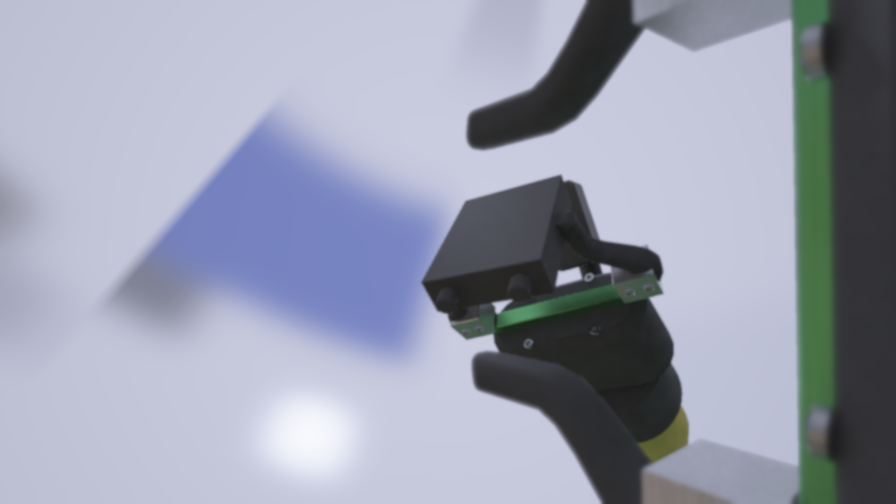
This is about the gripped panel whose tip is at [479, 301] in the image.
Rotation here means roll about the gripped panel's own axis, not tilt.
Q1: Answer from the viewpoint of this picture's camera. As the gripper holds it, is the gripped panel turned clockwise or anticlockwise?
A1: Clockwise
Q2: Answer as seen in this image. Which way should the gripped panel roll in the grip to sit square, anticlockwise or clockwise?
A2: Anticlockwise
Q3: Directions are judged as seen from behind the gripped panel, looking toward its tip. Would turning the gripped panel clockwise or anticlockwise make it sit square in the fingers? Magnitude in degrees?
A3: 5° clockwise
